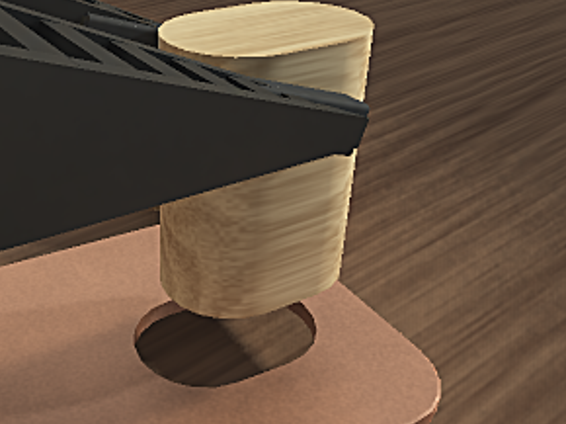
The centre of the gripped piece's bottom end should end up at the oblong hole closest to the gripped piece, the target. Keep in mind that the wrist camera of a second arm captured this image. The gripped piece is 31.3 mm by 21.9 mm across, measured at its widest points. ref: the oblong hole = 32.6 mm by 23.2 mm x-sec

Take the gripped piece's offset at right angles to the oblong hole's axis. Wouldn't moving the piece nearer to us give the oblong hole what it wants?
Yes

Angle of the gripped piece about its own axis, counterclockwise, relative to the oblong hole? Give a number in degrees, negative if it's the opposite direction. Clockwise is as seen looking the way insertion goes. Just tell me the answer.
1

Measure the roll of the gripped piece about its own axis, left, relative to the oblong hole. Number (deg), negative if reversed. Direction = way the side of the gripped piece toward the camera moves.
-1

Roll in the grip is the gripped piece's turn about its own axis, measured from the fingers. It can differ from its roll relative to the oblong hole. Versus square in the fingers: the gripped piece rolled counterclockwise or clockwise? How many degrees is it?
0°

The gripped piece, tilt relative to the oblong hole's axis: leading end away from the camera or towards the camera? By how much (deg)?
1° towards

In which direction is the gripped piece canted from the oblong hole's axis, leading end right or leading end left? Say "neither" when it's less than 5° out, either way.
neither

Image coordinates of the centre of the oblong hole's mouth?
(225, 330)

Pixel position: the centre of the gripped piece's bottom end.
(250, 269)

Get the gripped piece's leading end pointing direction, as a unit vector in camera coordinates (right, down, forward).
[0.01, 0.86, 0.51]

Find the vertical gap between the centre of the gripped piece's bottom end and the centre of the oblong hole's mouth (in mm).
11.5

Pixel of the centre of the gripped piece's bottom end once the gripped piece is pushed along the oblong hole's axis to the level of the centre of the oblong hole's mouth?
(245, 322)

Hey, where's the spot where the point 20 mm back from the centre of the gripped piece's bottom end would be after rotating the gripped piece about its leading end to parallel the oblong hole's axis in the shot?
(260, 162)

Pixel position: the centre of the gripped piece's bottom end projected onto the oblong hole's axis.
(229, 276)
